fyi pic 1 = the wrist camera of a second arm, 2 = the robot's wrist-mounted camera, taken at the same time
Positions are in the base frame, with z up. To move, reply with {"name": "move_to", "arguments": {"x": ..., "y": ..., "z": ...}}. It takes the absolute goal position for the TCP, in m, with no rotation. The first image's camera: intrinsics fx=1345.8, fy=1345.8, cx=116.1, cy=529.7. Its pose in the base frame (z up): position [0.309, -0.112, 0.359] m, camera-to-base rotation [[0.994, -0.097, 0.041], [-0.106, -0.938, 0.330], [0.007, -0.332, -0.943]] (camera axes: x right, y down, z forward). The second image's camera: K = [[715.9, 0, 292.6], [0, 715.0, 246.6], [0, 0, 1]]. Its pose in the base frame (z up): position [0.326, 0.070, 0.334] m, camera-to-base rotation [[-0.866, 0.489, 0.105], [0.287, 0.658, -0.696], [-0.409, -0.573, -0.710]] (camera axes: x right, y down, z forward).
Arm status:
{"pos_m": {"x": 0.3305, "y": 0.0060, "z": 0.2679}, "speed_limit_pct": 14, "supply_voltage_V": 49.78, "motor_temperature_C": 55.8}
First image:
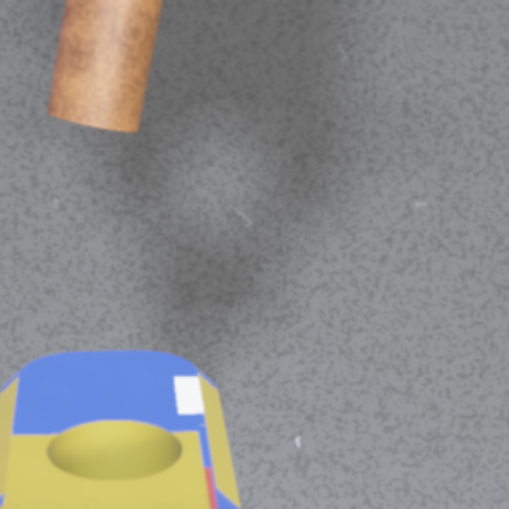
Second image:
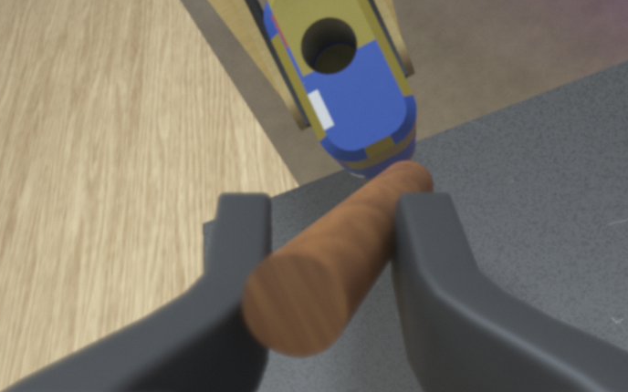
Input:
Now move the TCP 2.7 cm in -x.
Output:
{"name": "move_to", "arguments": {"x": 0.3035, "y": 0.0060, "z": 0.2679}}

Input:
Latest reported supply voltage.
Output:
49.78 V
